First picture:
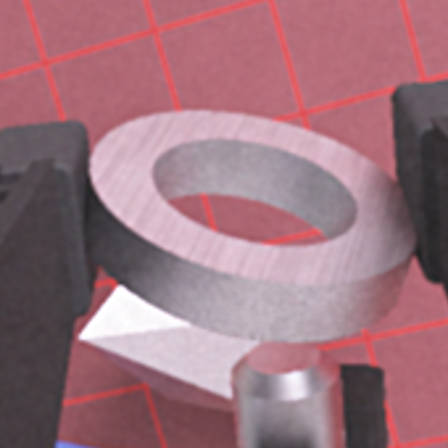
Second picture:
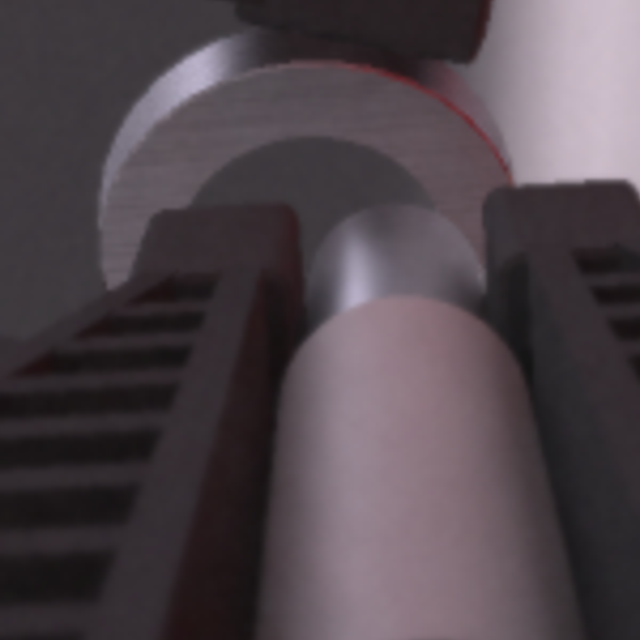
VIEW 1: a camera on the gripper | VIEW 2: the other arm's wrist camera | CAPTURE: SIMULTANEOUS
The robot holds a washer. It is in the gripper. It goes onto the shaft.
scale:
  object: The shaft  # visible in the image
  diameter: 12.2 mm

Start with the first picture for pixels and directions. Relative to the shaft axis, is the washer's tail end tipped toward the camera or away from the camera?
Toward

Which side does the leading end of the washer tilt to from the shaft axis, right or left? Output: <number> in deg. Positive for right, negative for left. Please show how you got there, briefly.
Leading end at [240, 246]
10 mm back along its center line: [261, 162]
If it were straight, that would be at [231, 157]
The difference has a component of 29.3 px right
At about 10.07 px/mm, that's 29.3 / 10.07 = 2.9 mm
Its tail end leans asin(2.9 / 10) = 17° that way, so its leading end points left
Final answer: -17

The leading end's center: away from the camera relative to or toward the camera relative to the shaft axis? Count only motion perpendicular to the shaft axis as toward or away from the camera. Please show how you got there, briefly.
The first picture: leading end at [240, 246], shaft at [282, 356]
The second picture: leading end at [310, 252], shaft at [394, 279]
Let g be the gap along the axis, d the offset away from the first picture's camera, and s the offset to the right in the first picture
s ≈ -3.3 mm
In the first picture it looks 11.6 mm out along the axis: 0.87 g + 0.5 d + 0.01 s = 11.6
In the second picture it looks -6.5 mm across the axis (right is positive): 0.97 d + 0.24 s = -6.5
Solving: g = 16.8 mm, d = -5.9 mm
Final answer: Toward
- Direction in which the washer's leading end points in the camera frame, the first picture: [-0.14, 0.85, 0.51]
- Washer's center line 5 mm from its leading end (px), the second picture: [307, 220]
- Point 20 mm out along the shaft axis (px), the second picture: [390, 214]
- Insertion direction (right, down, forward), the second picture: [-0.09, 0.27, -0.96]
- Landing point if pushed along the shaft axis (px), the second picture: [306, 310]
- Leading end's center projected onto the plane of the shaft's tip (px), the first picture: [254, 385]

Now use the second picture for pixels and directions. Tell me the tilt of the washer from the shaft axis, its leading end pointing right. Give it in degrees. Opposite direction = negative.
3

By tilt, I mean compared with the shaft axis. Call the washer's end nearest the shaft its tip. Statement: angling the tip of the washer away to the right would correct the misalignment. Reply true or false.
false
